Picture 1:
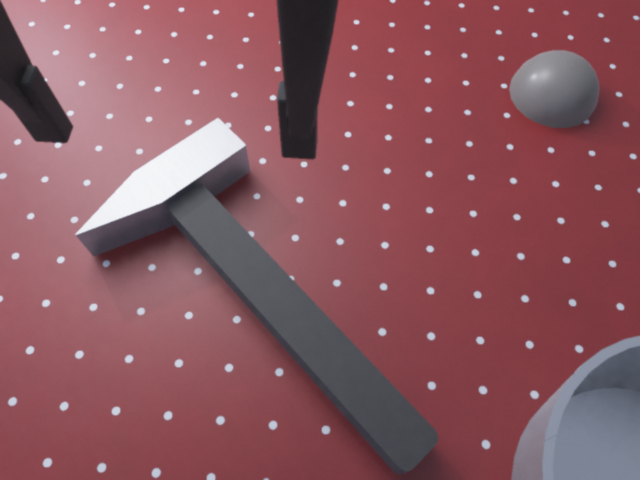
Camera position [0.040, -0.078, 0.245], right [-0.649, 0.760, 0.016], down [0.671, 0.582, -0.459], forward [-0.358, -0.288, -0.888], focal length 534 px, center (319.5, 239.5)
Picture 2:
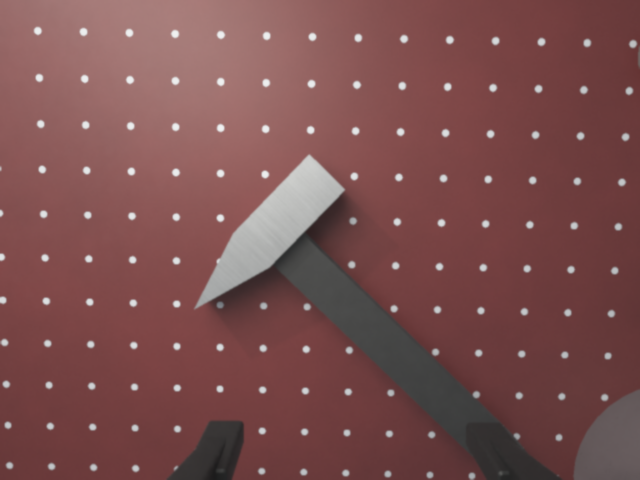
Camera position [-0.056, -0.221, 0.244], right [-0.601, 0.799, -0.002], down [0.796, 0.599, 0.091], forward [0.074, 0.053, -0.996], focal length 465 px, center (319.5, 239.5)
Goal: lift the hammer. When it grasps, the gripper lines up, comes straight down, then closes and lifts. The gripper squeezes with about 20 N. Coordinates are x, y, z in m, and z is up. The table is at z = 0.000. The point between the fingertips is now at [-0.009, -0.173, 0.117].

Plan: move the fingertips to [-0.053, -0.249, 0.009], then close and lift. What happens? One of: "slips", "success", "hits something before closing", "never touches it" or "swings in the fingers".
slips
